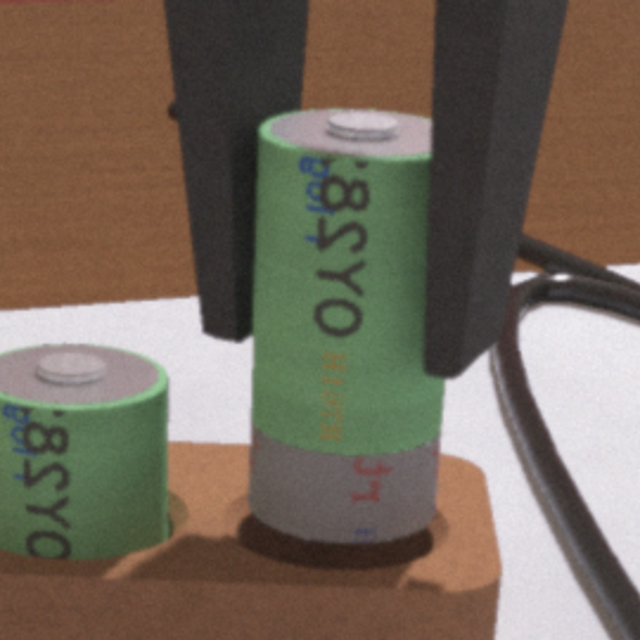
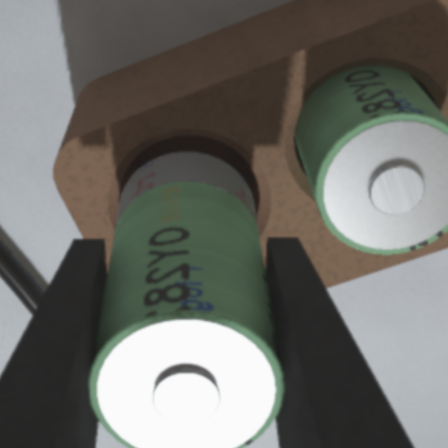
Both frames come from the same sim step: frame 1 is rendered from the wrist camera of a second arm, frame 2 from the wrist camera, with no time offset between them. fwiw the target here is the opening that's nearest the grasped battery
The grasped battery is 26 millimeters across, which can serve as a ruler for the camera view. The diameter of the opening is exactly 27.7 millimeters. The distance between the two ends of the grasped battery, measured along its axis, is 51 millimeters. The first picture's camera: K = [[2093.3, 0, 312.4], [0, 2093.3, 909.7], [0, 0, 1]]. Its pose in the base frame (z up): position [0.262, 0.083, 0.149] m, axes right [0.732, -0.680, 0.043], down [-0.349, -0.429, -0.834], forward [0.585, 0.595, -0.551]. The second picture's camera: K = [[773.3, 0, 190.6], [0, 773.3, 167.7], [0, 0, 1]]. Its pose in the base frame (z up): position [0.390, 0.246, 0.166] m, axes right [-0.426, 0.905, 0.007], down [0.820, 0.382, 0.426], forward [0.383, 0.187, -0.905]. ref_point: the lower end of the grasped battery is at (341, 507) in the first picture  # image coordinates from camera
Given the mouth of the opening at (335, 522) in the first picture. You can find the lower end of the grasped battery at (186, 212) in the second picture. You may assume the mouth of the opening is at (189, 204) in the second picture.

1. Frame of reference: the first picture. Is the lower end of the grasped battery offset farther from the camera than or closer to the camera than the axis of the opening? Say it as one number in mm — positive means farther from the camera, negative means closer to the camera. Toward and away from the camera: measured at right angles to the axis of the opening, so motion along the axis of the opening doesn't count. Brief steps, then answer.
The first picture: tip at (341, 507), opening at (335, 522)
The second picture: tip at (186, 212), opening at (189, 204)
Let g be the gap along the axis, d the offset away from the first picture's camera, and s the offset to the right in the first picture
s ≈ 0.7 mm
In the first picture it looks 2.2 mm out along the axis: 0.92 g + 0.39 d = 2.2
In the second picture it looks 1.5 mm out along the axis: 0.47 g + 0.83 d + 0.3 s = 1.5
Solving: g = 2.3 mm, d = 0.3 mm
Final answer: 0.3

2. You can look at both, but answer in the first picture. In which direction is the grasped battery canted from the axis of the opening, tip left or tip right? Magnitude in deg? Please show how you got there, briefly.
Tip at (341, 507)
50 mm back along its center line: (363, 132)
If it were straight, that would be at (361, 131)
The difference has a component of 1.1 px right
At about 7.99 px/mm, that's 1.1 / 7.99 = 0.1 mm
Its tail end leans asin(0.1 / 50) = 0° that way
Final answer: 0°

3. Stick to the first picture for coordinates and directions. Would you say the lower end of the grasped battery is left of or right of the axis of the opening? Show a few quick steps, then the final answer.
Tip at (341, 507), opening at (335, 522)
Gap along the axis ≈ 2.2 mm
Pushed straight in, it lands at (340, 522)
Its miss has a component of 5.0 px right
Scale that way ≈ 7.2 px/mm
Offset = 5.0 / 7.2 = 0.7 mm
Final answer: Right
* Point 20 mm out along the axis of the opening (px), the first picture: (343, 382)
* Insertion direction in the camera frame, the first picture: [-0.04, 0.83, 0.55]
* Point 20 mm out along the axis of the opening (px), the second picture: (190, 259)
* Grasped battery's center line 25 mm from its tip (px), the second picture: (186, 286)
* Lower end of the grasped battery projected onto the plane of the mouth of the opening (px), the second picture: (186, 207)

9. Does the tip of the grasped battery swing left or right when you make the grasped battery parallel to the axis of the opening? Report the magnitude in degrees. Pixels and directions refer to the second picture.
0°
